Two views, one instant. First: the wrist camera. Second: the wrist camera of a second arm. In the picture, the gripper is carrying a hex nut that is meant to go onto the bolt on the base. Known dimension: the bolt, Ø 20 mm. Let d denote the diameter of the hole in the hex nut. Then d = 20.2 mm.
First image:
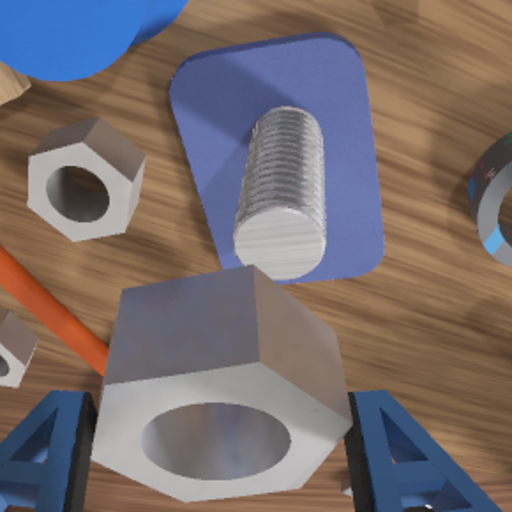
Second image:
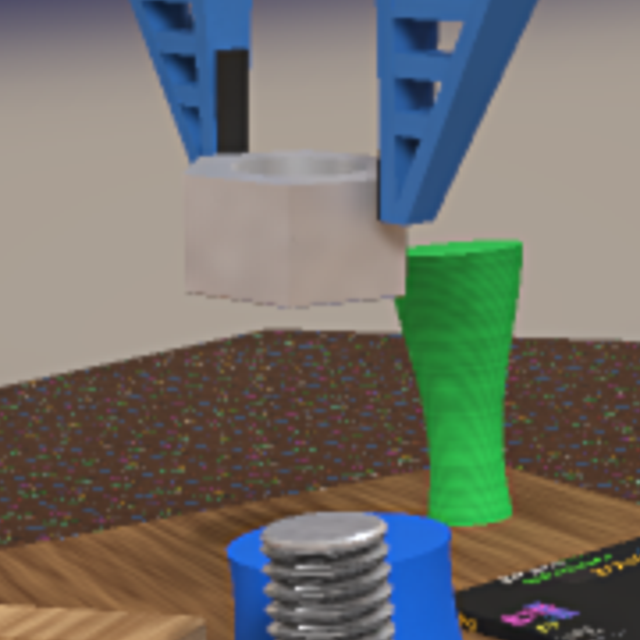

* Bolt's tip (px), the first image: [278, 246]
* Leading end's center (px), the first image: [215, 351]
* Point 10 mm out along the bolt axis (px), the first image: [275, 278]
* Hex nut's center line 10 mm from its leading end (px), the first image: [215, 404]
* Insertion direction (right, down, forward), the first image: [0.14, -0.61, 0.78]
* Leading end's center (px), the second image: [299, 282]
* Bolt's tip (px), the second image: [322, 526]
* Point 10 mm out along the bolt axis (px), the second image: [317, 461]
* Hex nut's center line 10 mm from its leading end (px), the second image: [299, 214]
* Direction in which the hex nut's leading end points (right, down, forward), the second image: [-0.01, 0.92, 0.40]
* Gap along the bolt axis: 0.036 m
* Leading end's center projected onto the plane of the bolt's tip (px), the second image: [319, 510]
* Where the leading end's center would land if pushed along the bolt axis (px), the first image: [240, 217]
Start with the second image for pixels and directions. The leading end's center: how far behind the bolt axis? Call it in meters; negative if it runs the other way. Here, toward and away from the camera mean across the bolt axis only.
0.010
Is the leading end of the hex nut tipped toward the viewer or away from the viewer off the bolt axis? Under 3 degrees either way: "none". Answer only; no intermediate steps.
Away
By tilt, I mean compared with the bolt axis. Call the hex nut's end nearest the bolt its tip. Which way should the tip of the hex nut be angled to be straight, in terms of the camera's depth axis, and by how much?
Toward the camera, 6°
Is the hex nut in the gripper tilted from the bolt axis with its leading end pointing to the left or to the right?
Left
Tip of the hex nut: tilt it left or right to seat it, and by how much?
Right by 5°
